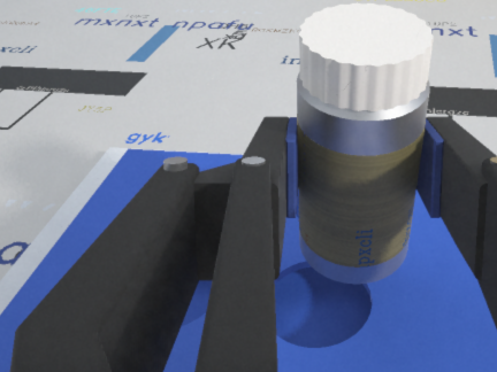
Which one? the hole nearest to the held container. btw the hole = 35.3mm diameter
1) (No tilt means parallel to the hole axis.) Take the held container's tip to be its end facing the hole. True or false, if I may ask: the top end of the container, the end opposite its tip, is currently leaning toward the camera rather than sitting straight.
True

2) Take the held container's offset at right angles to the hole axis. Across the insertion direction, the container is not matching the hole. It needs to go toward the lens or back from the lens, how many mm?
Toward the lens, 3.4 mm.

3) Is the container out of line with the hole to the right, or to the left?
right

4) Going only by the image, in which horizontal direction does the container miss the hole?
Rightward

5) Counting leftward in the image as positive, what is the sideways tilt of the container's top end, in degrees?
-3°

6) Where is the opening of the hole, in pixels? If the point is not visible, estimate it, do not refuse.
[316, 300]

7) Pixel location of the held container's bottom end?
[353, 243]

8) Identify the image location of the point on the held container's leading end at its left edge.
[305, 244]

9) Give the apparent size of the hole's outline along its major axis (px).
110 px

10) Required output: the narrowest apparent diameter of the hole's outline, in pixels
87 px

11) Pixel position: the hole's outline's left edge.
[262, 302]

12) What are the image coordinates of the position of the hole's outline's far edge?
[316, 259]

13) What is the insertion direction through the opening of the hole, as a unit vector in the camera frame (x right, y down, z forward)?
[0.06, 0.87, 0.49]

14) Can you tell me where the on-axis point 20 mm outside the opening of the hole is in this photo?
[313, 254]

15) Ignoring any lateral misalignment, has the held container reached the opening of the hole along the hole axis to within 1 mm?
No

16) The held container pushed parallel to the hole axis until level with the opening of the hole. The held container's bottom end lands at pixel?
[354, 290]

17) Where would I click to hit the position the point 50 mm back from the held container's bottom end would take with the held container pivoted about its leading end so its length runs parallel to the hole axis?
[349, 103]
